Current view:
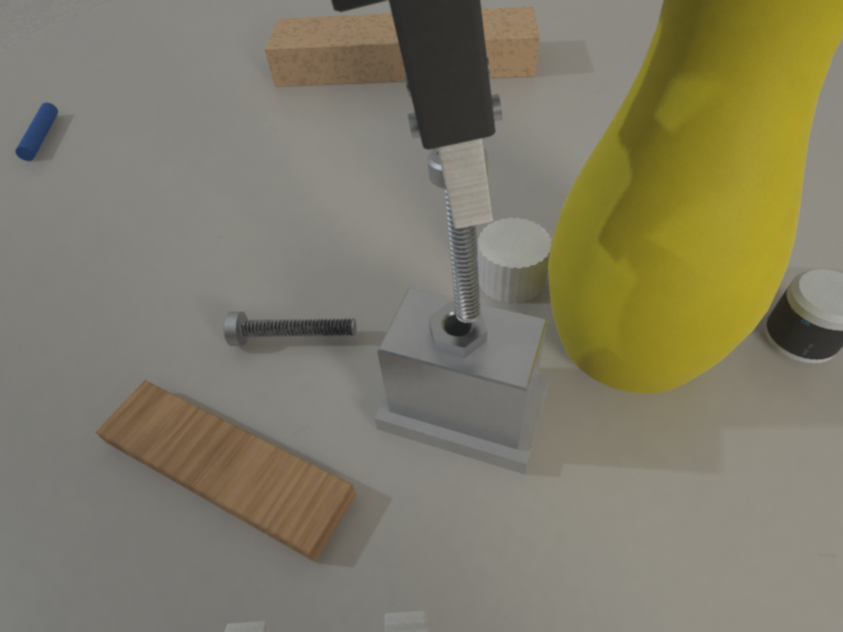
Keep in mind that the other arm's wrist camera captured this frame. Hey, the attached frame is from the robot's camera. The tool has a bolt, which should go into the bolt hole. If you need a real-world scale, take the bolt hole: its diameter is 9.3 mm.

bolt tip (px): (468, 314)
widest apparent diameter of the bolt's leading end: 24 px
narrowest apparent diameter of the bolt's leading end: 17 px
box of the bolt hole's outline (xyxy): [443, 312, 471, 335]
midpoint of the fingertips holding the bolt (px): (466, 186)
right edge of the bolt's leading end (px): (480, 314)
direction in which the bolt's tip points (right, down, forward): [0.11, 0.72, 0.69]
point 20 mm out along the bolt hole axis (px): (457, 281)
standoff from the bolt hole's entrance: 4 mm
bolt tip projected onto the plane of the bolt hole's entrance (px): (468, 323)
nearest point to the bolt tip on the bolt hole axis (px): (457, 315)
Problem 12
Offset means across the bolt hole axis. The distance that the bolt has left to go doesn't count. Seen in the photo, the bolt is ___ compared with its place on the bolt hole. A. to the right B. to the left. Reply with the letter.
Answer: A
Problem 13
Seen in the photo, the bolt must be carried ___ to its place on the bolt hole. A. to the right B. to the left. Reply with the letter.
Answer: B
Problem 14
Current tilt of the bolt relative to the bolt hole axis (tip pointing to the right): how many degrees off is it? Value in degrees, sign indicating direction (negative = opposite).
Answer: 3
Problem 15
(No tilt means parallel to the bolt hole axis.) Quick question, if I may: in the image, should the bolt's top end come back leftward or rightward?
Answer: It should come back 3° rightward.
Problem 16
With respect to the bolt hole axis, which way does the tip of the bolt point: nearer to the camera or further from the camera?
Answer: nearer
